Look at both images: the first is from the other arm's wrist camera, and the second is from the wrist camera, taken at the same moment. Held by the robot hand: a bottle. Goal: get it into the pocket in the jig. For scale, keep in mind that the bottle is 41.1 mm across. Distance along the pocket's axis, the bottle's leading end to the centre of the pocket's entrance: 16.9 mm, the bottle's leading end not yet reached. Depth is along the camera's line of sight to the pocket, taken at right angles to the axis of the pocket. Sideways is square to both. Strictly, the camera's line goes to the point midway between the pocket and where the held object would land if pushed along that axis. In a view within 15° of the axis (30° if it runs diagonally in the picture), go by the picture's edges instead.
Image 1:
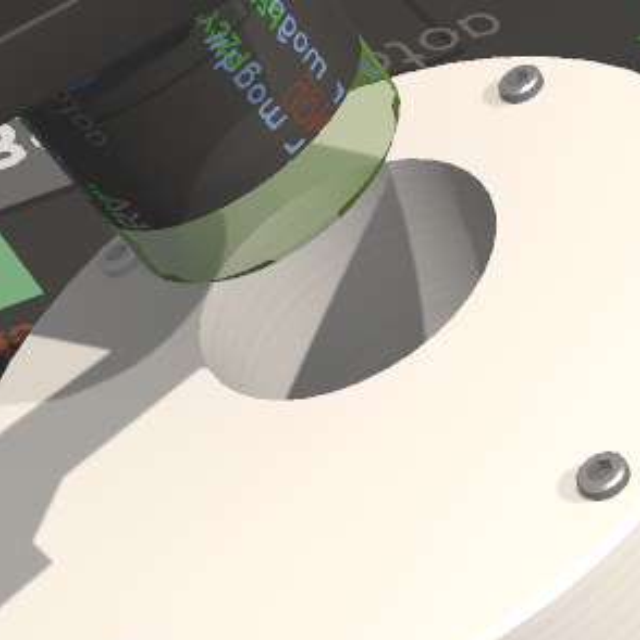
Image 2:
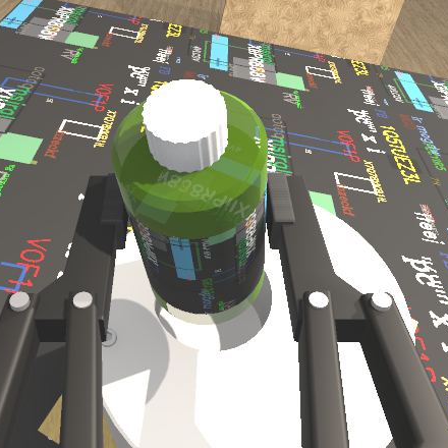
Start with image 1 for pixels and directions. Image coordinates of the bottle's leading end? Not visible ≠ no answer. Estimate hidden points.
[275, 181]
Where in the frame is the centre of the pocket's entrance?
[345, 275]
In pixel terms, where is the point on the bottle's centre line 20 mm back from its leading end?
[187, 68]
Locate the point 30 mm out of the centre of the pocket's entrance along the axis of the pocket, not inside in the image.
[236, 113]
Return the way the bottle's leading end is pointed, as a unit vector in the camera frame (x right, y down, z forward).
[0.43, 0.60, 0.67]
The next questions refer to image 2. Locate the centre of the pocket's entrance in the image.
[212, 292]
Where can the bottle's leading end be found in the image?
[206, 271]
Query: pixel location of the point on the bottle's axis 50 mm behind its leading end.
[195, 196]
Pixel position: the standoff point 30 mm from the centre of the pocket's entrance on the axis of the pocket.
[215, 252]
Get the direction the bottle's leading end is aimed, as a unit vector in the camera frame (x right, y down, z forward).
[0.09, 0.61, 0.79]
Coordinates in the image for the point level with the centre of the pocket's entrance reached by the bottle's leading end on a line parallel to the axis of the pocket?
[205, 292]
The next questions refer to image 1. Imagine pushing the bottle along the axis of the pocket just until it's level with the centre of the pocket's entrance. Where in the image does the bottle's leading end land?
[335, 269]
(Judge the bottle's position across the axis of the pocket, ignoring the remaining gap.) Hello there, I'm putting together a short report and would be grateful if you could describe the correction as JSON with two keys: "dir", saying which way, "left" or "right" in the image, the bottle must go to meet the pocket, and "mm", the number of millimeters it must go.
{"dir": "right", "mm": 0.8}
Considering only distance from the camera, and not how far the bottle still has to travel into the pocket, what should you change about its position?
Move it closer to the camera
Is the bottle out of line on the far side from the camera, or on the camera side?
On the far side from the camera, 2.6 mm.
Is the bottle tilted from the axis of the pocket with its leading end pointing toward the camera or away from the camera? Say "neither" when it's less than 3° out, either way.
toward
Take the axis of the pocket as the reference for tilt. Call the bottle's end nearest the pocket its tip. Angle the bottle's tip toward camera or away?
away
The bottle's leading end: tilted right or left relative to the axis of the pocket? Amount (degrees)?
right, 3°
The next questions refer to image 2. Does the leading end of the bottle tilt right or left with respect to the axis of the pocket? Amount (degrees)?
right, 5°
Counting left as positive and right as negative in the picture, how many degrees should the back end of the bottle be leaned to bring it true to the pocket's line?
-5°
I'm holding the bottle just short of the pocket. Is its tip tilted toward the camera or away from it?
Away from the camera.
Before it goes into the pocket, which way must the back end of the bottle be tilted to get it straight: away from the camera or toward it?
The back end must be tilted 3° away from the camera.
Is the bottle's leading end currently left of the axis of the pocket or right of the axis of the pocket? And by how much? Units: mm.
left, 2.7 mm
